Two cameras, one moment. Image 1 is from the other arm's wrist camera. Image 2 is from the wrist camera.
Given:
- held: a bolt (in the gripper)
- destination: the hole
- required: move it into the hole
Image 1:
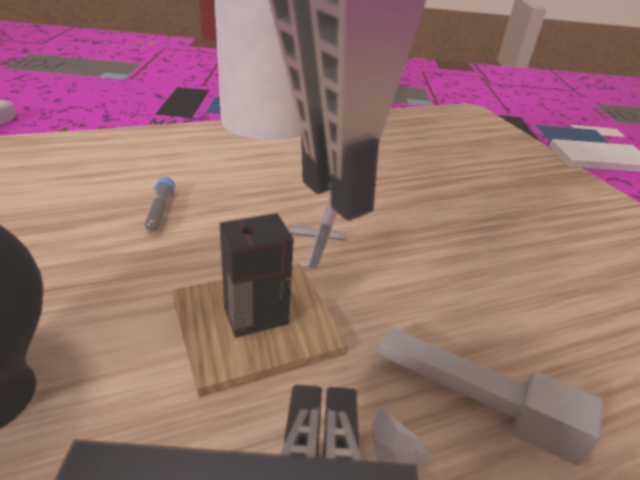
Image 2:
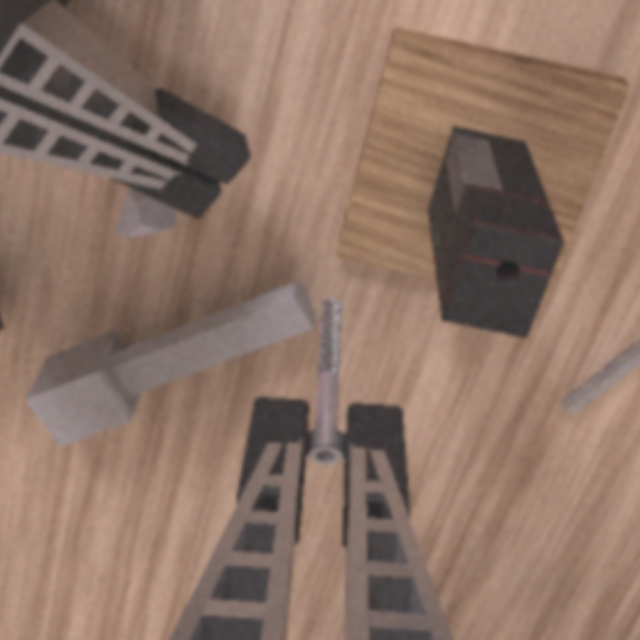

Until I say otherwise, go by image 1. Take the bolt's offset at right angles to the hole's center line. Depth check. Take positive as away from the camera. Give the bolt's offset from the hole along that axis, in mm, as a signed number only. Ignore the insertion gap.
-25.4

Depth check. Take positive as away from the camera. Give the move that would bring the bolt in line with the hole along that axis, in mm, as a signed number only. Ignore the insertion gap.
+25.4

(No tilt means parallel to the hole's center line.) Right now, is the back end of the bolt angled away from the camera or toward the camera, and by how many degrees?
Away from the camera, 9 degrees

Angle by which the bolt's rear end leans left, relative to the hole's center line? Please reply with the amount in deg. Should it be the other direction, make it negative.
-13

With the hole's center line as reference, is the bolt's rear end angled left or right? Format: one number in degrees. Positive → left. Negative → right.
-13
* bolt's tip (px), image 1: (311, 266)
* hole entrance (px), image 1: (247, 230)
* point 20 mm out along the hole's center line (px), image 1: (247, 182)
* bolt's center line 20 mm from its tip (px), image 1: (331, 211)
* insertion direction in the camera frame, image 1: [-0.08, 0.80, 0.59]
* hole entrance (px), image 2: (507, 271)
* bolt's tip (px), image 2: (331, 303)
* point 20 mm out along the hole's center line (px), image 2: (524, 336)
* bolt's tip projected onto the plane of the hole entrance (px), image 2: (332, 288)
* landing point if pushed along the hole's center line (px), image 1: (310, 278)

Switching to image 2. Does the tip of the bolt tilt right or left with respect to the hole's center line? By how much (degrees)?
right, 2°

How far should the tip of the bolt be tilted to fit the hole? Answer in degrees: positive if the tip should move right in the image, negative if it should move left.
-2°
